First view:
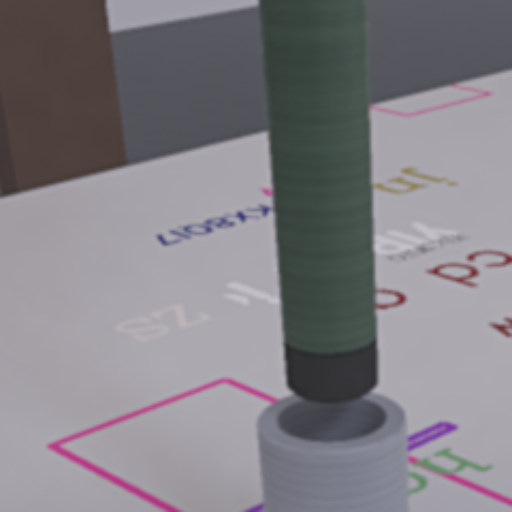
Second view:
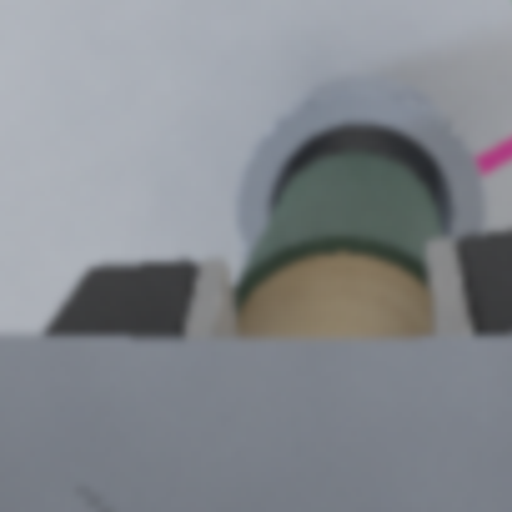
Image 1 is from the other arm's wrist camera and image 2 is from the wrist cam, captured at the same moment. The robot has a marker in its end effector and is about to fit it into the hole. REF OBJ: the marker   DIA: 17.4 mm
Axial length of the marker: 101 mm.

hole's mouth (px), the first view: [331, 418]
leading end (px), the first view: [332, 386]
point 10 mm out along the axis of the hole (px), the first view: [329, 368]
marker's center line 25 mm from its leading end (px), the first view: [326, 254]
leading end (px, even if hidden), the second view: [357, 224]
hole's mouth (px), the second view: [360, 213]
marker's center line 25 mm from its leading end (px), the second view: [353, 255]
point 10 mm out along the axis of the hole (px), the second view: [360, 223]
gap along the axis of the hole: 6.6 mm
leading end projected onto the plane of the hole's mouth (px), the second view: [357, 217]
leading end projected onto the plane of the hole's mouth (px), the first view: [334, 418]
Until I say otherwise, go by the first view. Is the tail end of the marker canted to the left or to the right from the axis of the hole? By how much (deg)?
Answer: 0 deg
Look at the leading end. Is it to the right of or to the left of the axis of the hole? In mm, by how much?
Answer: 0.5 mm right
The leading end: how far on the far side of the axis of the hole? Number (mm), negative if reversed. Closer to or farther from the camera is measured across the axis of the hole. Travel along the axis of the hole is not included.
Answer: -0.2
